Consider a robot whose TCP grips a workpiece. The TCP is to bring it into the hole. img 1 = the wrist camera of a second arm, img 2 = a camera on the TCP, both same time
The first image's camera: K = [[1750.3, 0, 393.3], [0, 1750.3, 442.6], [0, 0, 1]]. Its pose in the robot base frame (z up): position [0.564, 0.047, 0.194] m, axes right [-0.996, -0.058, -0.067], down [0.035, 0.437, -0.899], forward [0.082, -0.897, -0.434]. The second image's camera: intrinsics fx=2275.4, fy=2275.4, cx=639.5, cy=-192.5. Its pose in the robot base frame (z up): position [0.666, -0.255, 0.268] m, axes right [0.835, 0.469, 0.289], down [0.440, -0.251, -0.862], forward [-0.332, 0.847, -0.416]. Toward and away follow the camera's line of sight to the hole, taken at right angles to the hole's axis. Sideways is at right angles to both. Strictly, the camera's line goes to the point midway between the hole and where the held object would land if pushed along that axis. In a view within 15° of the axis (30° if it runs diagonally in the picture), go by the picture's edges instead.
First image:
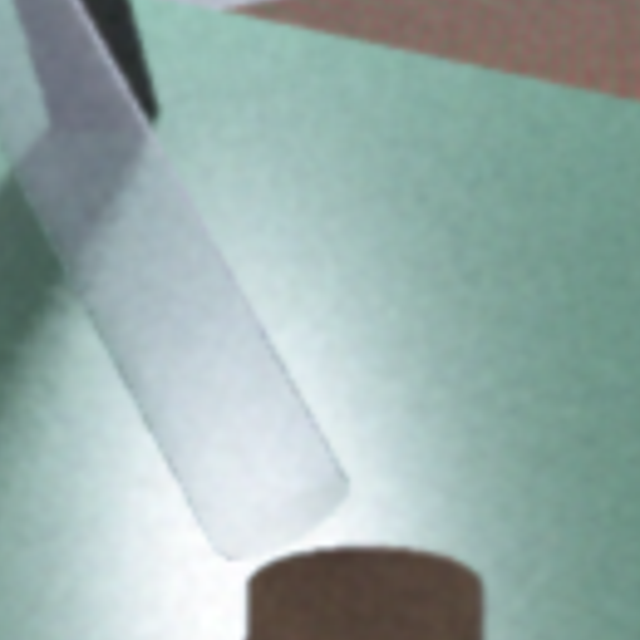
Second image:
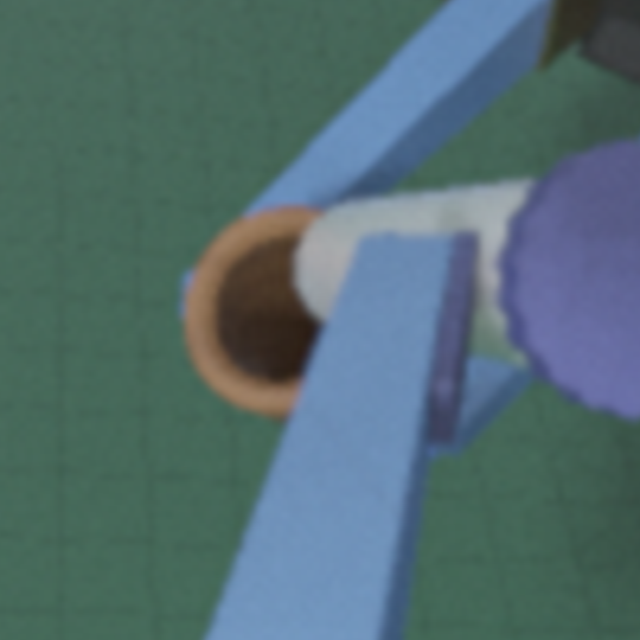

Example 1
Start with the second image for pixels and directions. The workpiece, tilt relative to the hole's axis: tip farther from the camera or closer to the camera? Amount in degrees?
farther, 28 degrees
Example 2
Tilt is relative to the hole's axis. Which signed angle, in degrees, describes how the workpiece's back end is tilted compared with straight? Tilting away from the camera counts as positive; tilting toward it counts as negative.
-28°
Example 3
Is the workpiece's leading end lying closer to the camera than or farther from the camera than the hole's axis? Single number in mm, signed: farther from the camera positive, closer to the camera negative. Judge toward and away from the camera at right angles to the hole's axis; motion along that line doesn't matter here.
-6.1
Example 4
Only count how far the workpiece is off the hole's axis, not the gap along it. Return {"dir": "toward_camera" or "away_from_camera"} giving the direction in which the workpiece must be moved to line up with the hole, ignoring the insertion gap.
{"dir": "away_from_camera"}
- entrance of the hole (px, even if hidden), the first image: (364, 583)
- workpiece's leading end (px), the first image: (286, 524)
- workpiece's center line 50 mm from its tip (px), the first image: (44, 82)
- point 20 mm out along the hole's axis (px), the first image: (365, 378)
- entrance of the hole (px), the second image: (281, 306)
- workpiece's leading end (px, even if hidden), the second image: (359, 266)
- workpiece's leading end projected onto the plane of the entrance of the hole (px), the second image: (367, 272)
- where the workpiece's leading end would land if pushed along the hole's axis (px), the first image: (285, 556)
